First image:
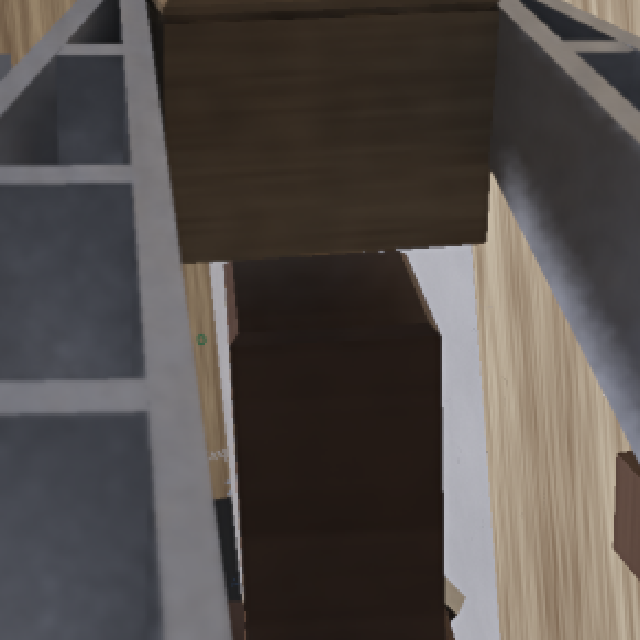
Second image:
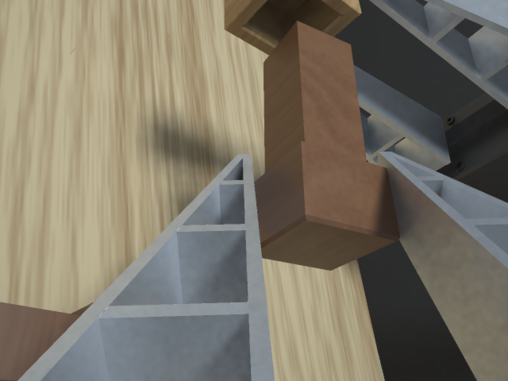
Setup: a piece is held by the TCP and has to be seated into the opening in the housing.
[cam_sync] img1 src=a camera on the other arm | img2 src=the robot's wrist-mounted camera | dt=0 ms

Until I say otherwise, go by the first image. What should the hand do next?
Swing the piece's back end 3° left, pivoting on its tip. Turn it 9° clockwise, as seen from its back end. Shift the piece 4.1 mm left and 7.0 mm farther from the camera. Then push it straight in.
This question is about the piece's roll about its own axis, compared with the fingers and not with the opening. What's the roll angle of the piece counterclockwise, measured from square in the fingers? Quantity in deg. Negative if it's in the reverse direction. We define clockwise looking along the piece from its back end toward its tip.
-28
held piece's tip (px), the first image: (323, 289)
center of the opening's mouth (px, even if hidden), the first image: (289, 201)
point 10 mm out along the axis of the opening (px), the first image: (288, 279)
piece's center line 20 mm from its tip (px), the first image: (329, 445)
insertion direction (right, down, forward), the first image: [-0.01, -0.97, -0.25]
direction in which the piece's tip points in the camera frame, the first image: [-0.07, -0.96, -0.25]
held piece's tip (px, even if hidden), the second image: (305, 51)
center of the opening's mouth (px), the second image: (292, 22)
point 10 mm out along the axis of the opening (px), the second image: (294, 41)
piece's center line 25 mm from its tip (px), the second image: (309, 107)
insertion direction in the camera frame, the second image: [-0.03, -0.85, 0.52]
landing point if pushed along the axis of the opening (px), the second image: (303, 36)
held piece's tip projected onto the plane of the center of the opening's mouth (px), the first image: (325, 223)
